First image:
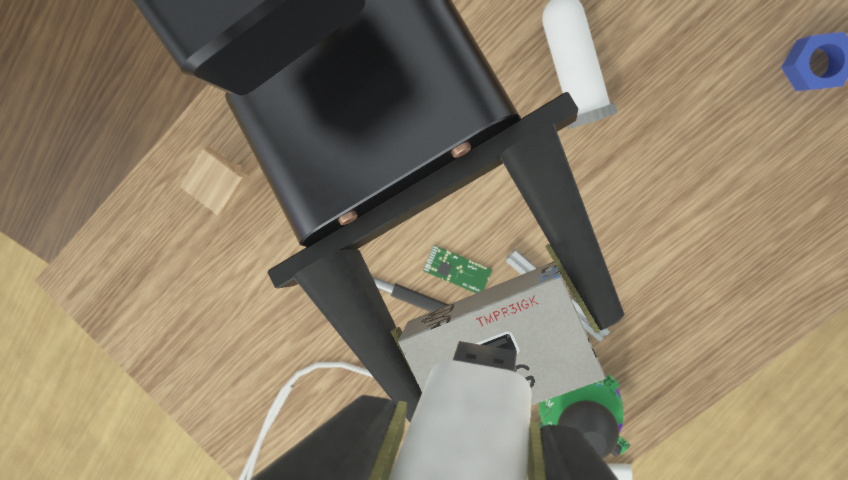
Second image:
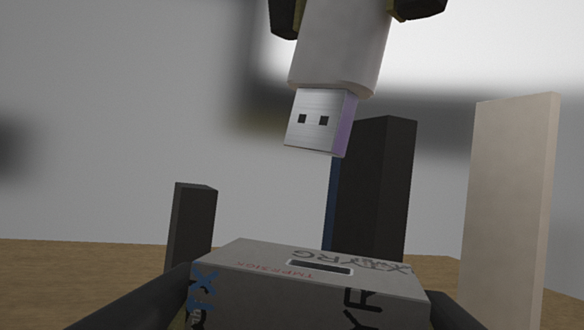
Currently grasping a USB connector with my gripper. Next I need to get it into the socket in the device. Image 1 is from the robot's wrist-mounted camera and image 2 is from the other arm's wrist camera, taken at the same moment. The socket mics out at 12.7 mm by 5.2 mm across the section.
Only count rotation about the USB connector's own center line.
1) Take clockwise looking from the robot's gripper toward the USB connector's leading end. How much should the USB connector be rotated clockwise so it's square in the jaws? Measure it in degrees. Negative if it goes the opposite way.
0.2
